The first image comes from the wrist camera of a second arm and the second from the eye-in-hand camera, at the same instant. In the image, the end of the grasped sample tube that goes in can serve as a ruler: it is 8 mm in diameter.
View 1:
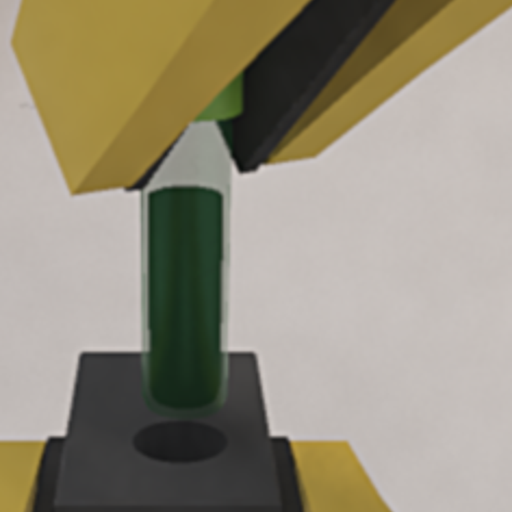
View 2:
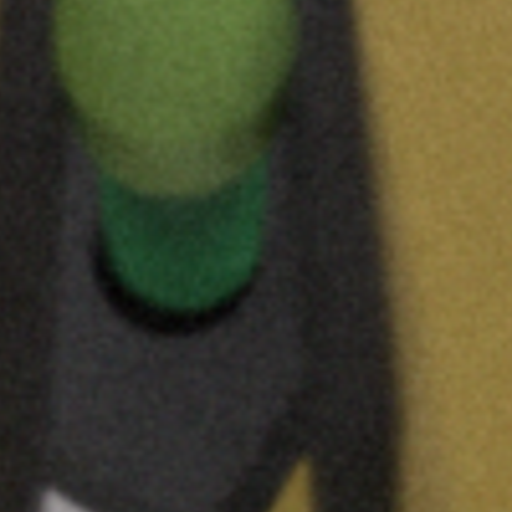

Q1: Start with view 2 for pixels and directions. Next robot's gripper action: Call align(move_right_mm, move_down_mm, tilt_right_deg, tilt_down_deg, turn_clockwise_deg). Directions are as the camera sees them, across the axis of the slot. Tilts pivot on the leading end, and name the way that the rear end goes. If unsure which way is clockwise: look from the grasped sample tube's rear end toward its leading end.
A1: align(-0.5, 0.0, 1, -1, 0)
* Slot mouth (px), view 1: (179, 441)
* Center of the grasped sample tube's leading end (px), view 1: (184, 402)
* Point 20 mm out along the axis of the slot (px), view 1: (180, 241)
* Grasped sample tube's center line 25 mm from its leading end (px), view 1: (185, 144)
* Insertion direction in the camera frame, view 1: [0.00, 0.93, 0.37]
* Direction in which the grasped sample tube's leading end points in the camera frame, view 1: [0.00, 0.92, 0.40]
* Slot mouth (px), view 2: (175, 249)
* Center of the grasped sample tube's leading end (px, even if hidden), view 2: (185, 231)
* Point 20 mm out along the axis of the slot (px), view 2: (175, 145)
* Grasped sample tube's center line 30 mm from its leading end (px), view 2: (176, 70)
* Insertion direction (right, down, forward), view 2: [-0.01, 0.44, 0.90]
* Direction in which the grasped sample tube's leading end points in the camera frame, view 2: [0.00, 0.42, 0.91]
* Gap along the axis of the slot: 4.0 mm
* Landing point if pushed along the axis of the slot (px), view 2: (185, 250)
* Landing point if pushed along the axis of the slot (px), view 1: (184, 440)
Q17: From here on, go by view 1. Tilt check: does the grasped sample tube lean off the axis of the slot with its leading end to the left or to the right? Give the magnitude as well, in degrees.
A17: 0°
